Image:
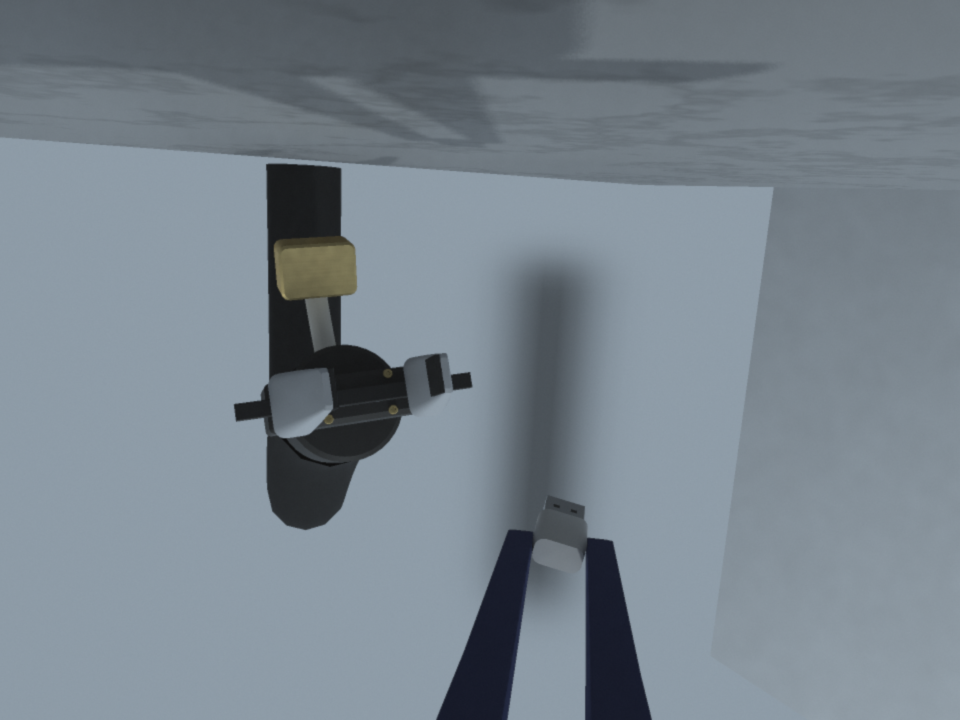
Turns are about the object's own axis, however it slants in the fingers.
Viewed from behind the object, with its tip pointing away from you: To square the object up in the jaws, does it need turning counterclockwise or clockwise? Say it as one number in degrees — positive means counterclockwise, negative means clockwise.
11

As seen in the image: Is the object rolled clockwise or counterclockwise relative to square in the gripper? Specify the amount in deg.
11° clockwise
